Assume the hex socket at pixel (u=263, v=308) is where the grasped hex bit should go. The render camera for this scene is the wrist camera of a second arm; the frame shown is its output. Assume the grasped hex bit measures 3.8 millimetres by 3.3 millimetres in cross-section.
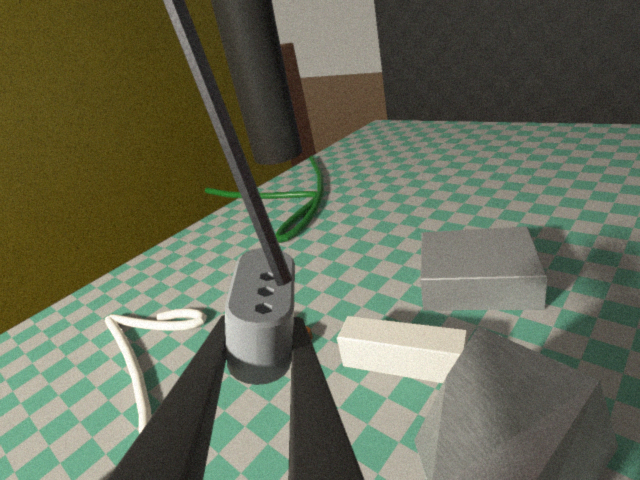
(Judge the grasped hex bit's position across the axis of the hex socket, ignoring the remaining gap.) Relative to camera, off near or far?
Far

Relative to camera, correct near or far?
Near

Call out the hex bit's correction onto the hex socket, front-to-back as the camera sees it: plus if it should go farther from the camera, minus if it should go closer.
-5.3 mm

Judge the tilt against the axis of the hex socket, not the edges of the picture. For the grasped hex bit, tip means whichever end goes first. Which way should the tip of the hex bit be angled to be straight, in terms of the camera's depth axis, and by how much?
Away from the camera, 15°

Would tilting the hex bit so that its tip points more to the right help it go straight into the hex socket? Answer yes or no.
no

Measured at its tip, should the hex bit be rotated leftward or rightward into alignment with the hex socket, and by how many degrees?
Leftward, 22°

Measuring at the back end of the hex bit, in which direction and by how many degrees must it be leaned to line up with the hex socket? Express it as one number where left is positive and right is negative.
-22°

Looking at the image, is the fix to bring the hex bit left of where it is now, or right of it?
The fix is to bring it left.
